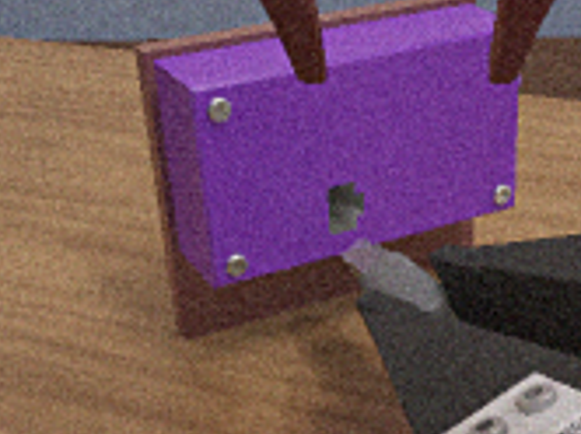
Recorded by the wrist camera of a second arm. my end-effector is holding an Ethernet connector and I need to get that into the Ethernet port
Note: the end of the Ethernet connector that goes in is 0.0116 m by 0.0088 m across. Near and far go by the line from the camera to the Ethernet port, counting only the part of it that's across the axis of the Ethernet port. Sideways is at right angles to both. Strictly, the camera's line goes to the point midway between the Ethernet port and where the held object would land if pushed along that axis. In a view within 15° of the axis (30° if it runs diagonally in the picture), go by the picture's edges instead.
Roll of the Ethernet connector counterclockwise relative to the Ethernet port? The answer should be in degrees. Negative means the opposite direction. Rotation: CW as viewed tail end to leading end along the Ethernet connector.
25.8
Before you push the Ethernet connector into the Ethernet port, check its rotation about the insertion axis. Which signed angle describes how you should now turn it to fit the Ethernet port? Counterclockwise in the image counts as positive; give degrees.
-25.8°
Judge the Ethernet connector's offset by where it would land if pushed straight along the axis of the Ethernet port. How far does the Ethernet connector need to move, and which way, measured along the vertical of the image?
7.2 mm toward the top
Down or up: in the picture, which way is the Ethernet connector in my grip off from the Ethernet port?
down
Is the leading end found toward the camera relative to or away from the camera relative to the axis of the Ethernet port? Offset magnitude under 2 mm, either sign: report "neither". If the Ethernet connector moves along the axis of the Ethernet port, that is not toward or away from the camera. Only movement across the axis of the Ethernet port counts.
away
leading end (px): [362, 263]
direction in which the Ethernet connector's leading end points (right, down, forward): [-0.47, -0.42, 0.78]
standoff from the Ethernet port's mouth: 11.1 mm
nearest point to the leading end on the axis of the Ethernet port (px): [364, 225]
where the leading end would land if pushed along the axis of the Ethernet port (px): [341, 245]
